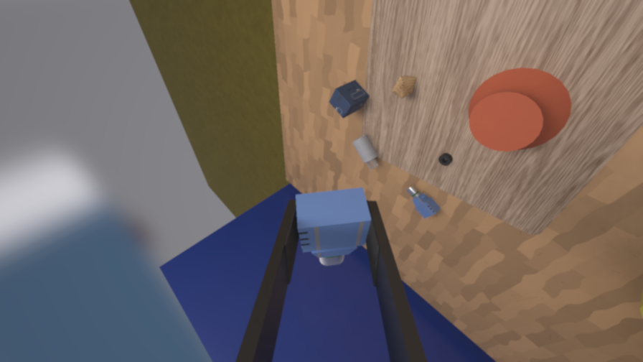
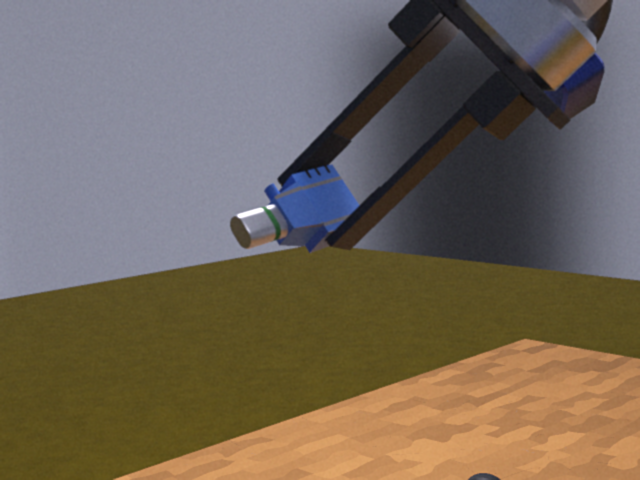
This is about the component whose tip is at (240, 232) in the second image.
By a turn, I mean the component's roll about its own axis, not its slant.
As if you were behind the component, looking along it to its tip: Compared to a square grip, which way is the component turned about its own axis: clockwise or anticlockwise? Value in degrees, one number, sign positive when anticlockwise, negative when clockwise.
8

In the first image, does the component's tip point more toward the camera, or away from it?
Away

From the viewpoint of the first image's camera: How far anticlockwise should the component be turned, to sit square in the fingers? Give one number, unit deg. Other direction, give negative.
-8

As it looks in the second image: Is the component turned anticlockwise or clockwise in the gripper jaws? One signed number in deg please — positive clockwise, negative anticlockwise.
8
